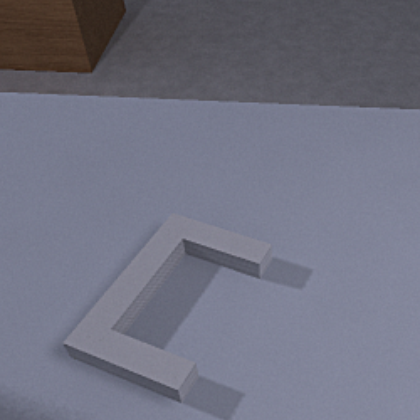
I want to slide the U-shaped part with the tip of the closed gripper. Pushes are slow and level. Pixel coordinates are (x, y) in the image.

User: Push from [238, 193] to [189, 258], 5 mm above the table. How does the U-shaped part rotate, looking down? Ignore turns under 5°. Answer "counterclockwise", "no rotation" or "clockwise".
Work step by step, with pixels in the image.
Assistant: In the image, it goes mostly down.
The center of mass is at [163, 292].
The push's line passes through the center of mass.
Pushing down, through the center of mass, slides it with almost no turn.
Answer: no rotation
